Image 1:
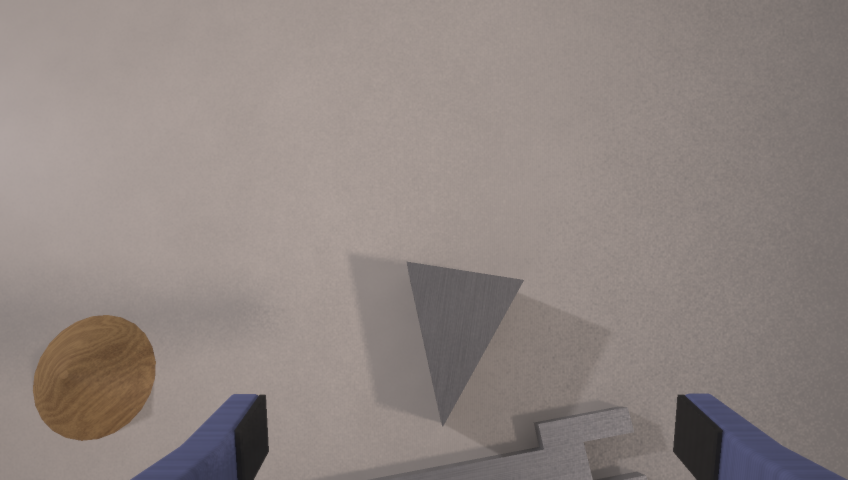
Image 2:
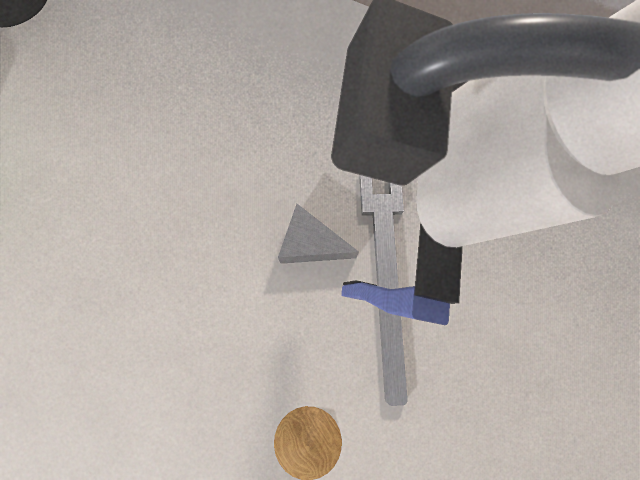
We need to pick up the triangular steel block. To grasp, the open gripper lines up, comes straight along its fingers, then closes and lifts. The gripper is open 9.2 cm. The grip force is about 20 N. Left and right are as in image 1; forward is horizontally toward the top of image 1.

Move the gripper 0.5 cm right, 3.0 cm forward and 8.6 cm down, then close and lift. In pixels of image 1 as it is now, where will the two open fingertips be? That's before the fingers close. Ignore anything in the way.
[350, 330] and [579, 330]

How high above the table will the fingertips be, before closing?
2.8 cm

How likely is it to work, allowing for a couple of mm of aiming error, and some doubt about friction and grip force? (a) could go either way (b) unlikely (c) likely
b
